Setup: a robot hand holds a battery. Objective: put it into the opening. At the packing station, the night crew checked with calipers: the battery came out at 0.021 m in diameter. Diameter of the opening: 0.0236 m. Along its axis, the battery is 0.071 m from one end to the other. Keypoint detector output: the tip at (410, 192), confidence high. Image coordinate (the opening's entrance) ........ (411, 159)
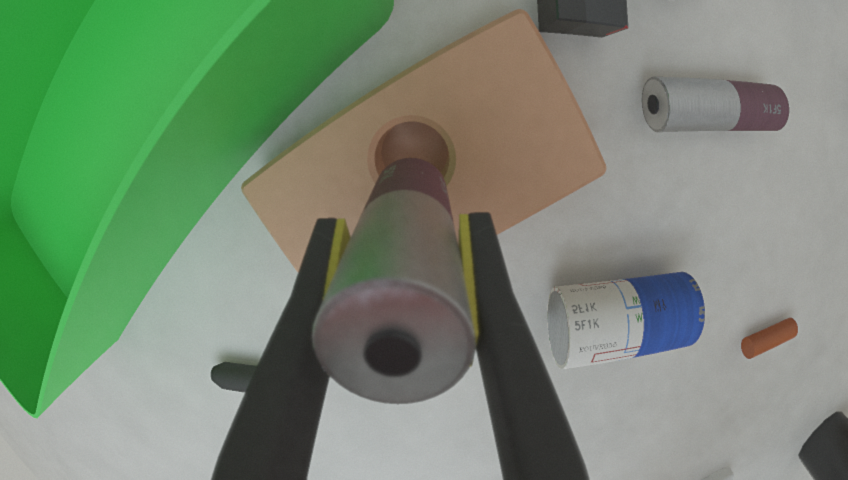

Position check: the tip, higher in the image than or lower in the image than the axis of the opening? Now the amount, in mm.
Lower, 8.5 mm
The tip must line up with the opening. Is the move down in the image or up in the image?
Up
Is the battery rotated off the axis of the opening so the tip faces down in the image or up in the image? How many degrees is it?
Up, 3.7°
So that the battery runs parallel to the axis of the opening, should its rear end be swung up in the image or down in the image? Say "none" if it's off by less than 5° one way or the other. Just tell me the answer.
none
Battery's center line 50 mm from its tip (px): (401, 275)
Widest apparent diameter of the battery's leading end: 72 px
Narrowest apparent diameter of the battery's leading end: 68 px
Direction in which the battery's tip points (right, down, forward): [0.00, -0.40, 0.92]
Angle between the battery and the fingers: 28.3°
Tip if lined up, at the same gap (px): (409, 164)
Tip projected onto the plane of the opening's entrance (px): (412, 186)
